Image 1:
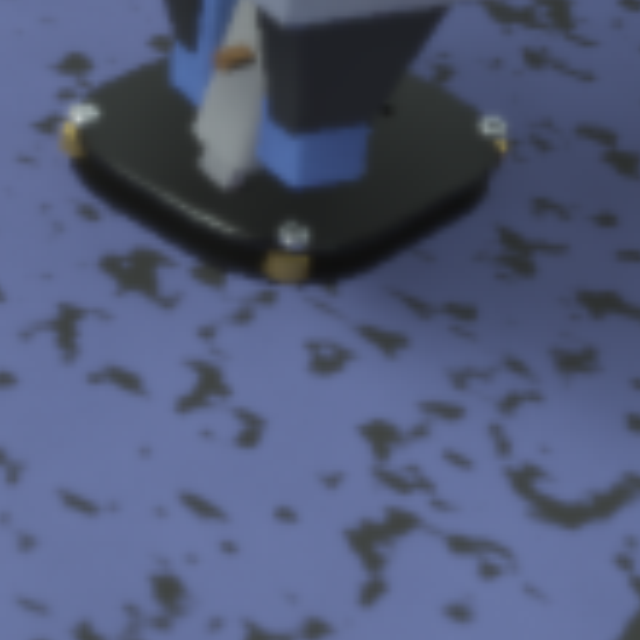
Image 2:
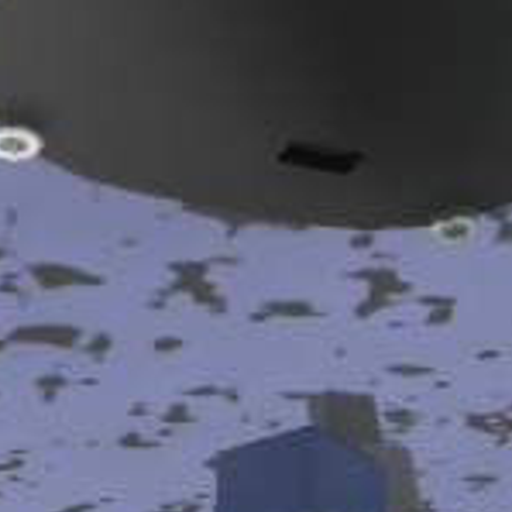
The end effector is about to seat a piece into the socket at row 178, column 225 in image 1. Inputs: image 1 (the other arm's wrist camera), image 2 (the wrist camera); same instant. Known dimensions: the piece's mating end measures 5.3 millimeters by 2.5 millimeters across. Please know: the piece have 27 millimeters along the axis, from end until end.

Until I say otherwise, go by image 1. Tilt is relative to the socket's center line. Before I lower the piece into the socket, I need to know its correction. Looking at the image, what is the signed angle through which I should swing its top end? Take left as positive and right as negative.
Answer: 5.8°
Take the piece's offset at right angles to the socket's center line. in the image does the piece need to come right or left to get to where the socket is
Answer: right
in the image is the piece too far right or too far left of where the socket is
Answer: too far left
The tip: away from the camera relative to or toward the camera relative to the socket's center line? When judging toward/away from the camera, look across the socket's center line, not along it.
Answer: Toward
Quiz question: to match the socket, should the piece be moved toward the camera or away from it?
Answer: Away from it
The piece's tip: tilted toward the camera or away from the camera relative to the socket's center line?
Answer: Away
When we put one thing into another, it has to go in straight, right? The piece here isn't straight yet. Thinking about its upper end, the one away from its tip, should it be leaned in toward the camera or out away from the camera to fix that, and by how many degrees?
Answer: Out away from the camera, 4.0 degrees.
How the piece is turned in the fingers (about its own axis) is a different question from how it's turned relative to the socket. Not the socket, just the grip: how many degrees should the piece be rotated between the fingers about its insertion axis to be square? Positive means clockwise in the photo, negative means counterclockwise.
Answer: 16.2°
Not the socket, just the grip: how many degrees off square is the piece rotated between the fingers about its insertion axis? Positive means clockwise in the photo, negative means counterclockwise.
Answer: -16.2°
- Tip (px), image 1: [219, 175]
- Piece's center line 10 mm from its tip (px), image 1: [243, 111]
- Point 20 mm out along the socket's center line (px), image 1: [256, 47]
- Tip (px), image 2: [339, 397]
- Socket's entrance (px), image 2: [321, 157]
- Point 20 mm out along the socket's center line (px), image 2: [340, 423]
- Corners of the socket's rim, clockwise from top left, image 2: [293, 138], [367, 154], [347, 175], [274, 160]
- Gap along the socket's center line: 11.3 mm
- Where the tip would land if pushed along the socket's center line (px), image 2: [330, 269]
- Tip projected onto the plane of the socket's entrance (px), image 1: [202, 250]
